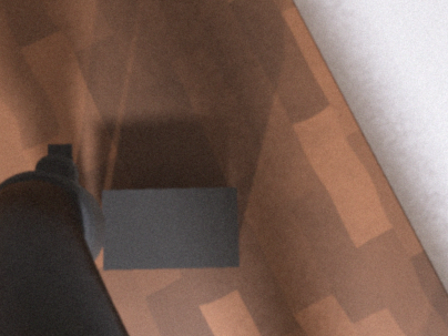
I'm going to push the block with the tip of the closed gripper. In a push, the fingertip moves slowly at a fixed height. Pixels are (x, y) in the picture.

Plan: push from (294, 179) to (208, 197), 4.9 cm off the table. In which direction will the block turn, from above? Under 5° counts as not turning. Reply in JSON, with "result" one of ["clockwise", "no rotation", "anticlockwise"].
{"result": "anticlockwise"}
